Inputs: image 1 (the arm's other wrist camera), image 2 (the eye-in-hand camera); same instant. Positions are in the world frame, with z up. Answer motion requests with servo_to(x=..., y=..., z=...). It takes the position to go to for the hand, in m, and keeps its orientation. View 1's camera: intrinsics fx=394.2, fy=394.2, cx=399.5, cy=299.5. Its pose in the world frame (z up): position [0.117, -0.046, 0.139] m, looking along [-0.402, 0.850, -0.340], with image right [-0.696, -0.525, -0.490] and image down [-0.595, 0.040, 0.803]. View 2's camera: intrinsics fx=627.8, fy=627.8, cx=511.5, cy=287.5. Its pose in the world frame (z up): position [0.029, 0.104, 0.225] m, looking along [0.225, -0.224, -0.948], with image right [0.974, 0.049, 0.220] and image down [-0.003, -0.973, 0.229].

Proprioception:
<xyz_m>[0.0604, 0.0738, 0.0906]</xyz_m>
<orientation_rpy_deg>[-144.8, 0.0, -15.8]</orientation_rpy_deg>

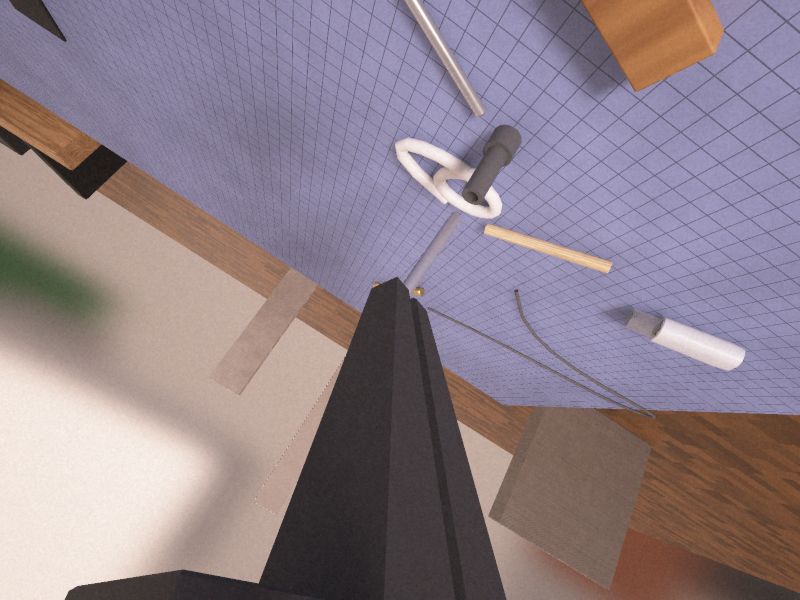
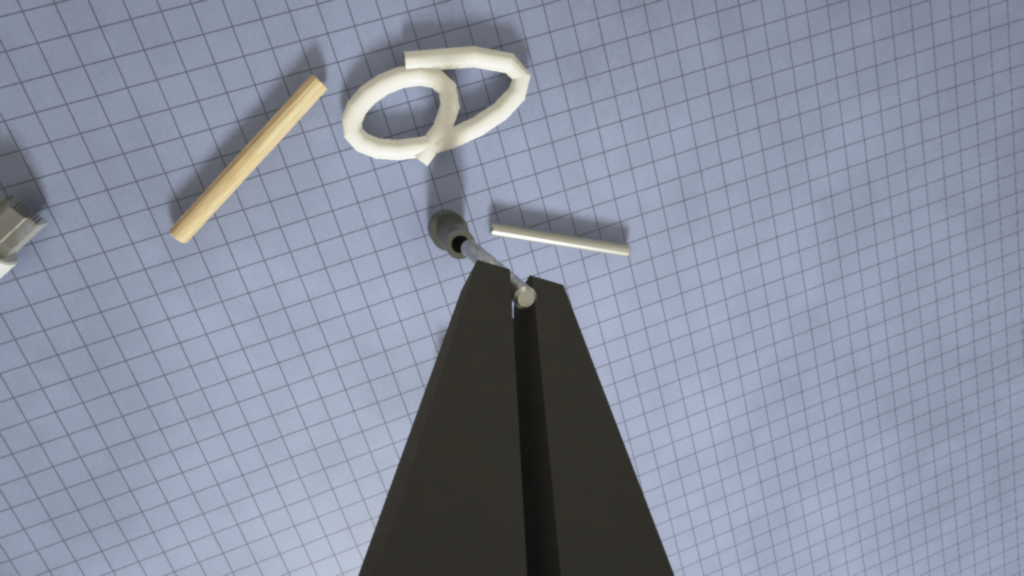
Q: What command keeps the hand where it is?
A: servo_to(x=0.0604, y=0.0738, z=0.0906)
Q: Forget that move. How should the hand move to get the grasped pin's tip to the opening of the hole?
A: servo_to(x=0.0595, y=0.0730, z=0.0794)
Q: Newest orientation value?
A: [-144.8, 0.0, -15.8]
